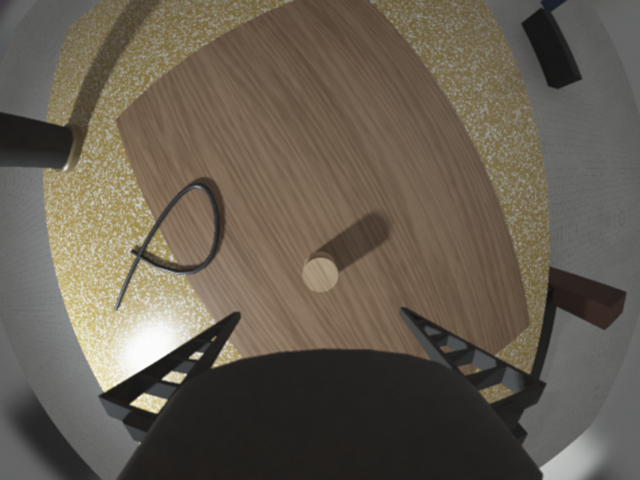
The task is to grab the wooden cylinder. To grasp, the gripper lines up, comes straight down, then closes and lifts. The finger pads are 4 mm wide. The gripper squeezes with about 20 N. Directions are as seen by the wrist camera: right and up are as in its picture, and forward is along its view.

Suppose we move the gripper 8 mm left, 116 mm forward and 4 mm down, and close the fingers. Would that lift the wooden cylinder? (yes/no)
no
